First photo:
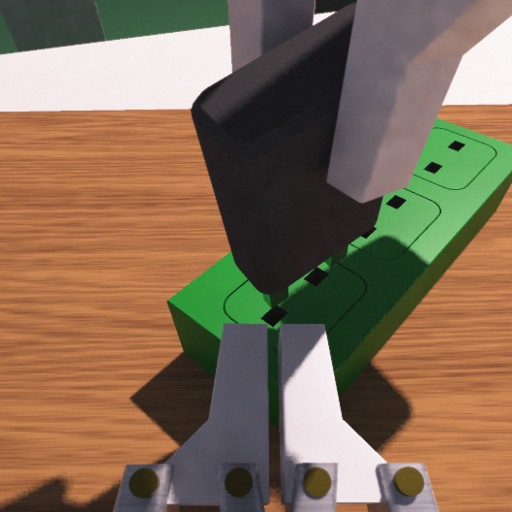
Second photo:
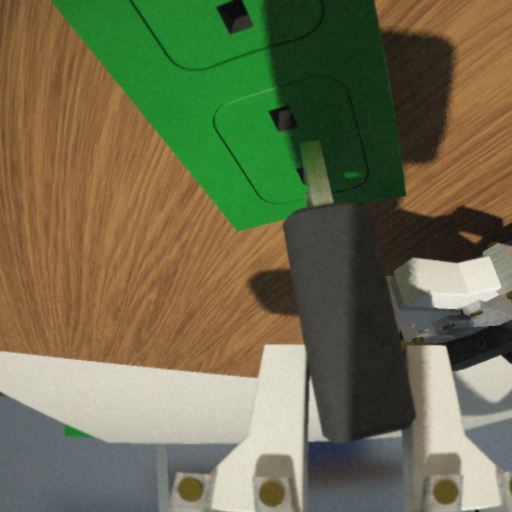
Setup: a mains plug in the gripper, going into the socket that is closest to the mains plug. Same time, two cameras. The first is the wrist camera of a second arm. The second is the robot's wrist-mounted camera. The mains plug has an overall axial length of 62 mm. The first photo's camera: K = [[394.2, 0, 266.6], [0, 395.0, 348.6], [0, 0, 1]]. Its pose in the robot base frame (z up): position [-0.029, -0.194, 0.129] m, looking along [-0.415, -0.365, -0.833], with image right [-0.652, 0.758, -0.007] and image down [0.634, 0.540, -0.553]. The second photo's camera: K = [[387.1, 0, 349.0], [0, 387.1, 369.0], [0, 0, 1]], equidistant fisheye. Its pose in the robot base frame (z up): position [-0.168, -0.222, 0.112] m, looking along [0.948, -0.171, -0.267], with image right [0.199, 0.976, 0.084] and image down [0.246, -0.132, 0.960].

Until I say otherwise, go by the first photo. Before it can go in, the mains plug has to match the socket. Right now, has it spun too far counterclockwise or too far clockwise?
clockwise
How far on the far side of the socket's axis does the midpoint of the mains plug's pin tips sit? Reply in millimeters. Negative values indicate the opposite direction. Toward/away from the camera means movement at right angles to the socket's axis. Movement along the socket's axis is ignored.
-2.4
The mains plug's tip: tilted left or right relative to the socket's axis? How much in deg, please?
Right, 3.2°
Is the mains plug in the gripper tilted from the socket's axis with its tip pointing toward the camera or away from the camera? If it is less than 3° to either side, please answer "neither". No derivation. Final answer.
Away
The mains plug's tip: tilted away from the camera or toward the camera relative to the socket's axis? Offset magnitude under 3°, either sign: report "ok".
Away
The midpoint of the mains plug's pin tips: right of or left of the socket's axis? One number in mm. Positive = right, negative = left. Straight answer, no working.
2.5
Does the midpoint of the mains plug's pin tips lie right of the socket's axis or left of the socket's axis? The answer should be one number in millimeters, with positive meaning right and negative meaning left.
2.5
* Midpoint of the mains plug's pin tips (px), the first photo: (305, 278)
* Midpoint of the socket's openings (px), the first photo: (296, 295)
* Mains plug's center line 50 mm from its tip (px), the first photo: (306, 135)
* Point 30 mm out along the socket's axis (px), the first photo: (302, 219)
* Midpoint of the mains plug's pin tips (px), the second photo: (311, 174)
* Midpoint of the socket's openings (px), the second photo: (296, 148)
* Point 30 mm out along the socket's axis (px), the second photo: (298, 238)
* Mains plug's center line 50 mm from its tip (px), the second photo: (352, 373)
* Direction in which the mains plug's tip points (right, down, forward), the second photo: [-0.20, -0.98, 0.07]
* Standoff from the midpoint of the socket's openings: 10.6 mm
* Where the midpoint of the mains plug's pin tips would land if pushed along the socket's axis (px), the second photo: (310, 147)
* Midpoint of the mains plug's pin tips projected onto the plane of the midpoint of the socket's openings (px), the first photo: (303, 301)
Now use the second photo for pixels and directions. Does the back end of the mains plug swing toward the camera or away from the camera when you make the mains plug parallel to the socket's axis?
Toward
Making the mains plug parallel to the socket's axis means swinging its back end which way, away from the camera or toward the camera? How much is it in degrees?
Toward, 10.9°
